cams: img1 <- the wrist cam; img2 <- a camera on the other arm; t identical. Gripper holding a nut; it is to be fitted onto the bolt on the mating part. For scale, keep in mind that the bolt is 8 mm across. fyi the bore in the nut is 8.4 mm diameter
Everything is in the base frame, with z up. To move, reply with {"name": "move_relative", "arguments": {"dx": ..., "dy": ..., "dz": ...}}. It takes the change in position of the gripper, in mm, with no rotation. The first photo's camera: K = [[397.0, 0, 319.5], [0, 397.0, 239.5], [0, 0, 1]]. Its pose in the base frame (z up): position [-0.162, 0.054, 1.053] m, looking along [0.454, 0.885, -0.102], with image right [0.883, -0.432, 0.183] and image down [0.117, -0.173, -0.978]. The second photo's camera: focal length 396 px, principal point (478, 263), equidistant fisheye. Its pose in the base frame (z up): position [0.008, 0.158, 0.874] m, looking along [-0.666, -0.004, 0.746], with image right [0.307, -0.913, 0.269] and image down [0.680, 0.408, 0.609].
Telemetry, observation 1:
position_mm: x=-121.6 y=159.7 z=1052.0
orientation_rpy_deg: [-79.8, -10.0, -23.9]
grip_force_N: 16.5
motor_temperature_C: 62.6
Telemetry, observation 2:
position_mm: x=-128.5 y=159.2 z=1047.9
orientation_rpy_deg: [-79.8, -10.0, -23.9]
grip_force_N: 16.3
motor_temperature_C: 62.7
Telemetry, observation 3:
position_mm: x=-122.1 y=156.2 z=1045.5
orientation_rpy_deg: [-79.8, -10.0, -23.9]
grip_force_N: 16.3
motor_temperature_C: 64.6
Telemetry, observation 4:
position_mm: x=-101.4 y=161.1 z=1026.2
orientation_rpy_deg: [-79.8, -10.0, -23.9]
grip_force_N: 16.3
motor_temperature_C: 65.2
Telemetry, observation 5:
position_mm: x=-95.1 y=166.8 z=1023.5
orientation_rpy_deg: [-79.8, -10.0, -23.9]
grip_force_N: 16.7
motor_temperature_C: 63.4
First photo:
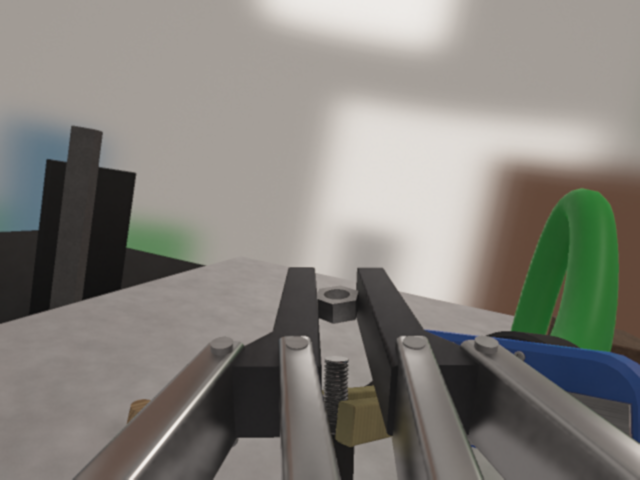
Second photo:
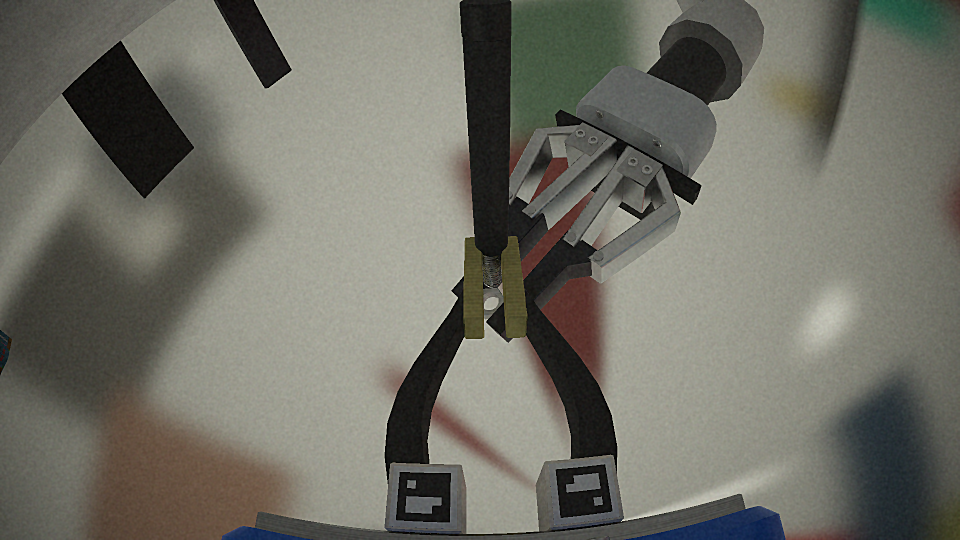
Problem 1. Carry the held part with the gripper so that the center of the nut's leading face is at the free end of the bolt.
{"name": "move_relative", "arguments": {"dx": 0.1, "dy": -4.6, "dz": -13.0}}
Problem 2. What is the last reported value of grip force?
16.7 N
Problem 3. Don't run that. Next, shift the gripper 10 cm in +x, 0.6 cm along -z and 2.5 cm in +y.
{"name": "move_relative", "arguments": {"dx": 100.0, "dy": 25.0, "dz": -6.0}}
